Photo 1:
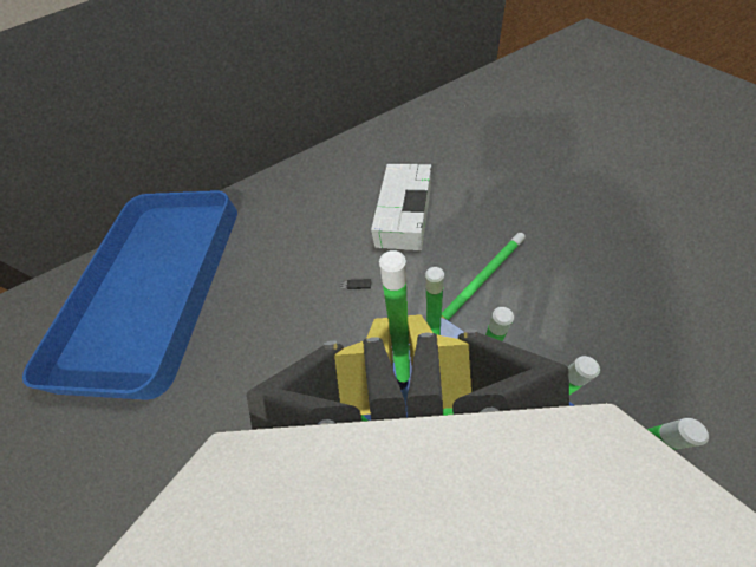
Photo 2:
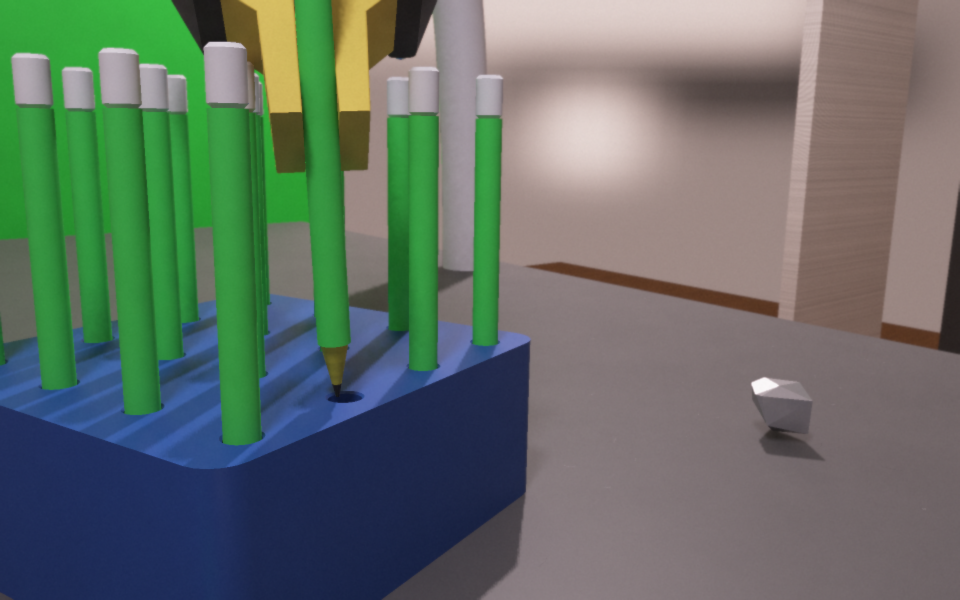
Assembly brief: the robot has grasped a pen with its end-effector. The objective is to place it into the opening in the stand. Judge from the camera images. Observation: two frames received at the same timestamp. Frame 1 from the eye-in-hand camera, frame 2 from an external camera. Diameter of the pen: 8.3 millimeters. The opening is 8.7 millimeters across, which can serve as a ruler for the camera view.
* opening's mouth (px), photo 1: (400, 382)
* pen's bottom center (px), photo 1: (403, 382)
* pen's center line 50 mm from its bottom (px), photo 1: (401, 352)
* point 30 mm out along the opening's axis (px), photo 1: (396, 367)
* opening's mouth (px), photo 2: (344, 396)
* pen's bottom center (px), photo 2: (337, 396)
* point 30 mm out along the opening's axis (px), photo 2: (342, 281)
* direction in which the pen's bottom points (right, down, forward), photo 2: [0.02, 0.97, 0.24]
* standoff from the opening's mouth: 0.2 mm
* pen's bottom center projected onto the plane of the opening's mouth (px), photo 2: (337, 397)
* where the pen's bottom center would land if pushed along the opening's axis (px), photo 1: (403, 382)
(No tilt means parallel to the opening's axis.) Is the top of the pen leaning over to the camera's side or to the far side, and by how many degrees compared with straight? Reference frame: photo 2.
To the camera's side, 2 degrees.
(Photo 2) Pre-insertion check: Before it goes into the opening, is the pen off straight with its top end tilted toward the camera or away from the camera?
Its top end is tilted 2° toward the camera.
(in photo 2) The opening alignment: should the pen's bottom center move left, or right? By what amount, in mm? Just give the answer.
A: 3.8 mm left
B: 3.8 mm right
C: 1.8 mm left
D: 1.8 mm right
D
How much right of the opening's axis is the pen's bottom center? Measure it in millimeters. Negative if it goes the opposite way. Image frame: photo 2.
-1.8
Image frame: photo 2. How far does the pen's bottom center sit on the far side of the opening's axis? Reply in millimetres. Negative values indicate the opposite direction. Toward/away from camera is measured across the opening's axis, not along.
-0.1
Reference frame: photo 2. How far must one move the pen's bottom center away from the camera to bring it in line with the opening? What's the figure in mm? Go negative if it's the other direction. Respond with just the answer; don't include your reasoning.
0.1
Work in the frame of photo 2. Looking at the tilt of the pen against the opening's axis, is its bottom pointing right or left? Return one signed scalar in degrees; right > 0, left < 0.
2
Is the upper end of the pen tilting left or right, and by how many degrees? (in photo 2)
Left, 2 degrees
